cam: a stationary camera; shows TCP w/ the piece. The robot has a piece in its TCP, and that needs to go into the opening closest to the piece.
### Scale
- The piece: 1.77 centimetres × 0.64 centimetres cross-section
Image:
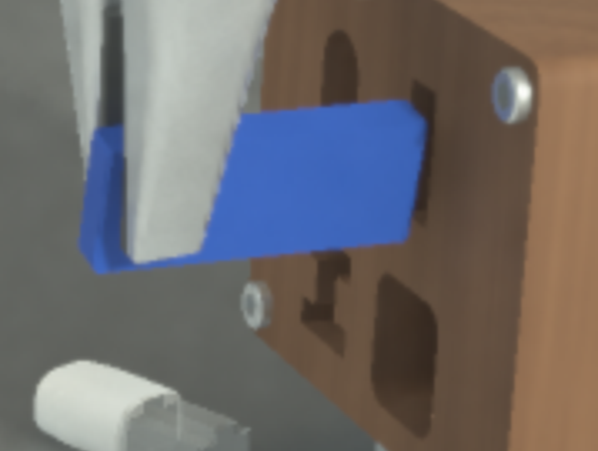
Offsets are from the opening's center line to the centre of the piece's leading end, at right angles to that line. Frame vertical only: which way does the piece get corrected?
Toward the top

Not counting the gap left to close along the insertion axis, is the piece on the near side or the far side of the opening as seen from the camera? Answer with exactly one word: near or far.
near

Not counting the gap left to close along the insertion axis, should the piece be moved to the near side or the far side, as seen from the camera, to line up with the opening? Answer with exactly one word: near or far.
far

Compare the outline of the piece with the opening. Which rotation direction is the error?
Clockwise
